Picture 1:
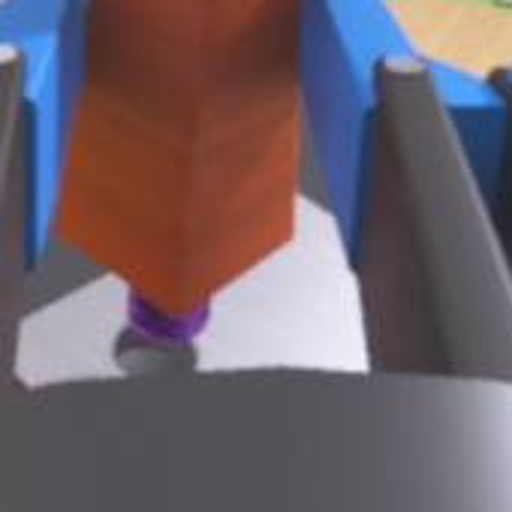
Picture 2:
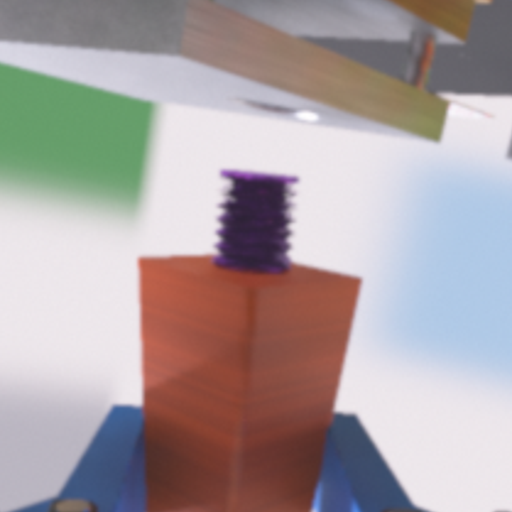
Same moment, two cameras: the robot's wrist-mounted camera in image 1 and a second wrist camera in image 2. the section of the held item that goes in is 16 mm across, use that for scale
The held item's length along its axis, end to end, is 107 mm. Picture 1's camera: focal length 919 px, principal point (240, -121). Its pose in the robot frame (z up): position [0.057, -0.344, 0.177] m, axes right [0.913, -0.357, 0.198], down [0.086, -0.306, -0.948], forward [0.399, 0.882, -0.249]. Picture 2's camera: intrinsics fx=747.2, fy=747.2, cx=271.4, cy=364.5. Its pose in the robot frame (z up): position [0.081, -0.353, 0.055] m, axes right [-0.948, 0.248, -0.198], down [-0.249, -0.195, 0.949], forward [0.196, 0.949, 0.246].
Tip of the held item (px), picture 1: (167, 314)
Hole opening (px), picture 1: (155, 349)
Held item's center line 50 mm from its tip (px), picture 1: (190, 69)
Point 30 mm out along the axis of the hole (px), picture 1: (183, 216)
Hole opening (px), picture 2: (273, 108)
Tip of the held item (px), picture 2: (260, 172)
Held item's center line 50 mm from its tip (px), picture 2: (237, 423)
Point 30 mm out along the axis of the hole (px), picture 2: (243, 264)
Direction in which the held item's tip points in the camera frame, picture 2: [0.10, -0.96, -0.27]
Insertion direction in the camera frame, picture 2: [0.20, -0.95, -0.25]
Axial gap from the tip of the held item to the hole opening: 11.9 mm
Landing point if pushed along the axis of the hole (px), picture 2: (272, 106)
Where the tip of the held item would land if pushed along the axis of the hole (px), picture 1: (156, 367)

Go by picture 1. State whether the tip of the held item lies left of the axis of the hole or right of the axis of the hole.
Right

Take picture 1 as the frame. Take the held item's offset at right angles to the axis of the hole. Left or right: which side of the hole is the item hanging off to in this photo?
right

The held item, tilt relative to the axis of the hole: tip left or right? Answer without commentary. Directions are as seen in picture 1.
Right

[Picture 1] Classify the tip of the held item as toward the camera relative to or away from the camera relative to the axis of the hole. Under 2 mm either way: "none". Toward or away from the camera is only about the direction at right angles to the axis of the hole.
Toward
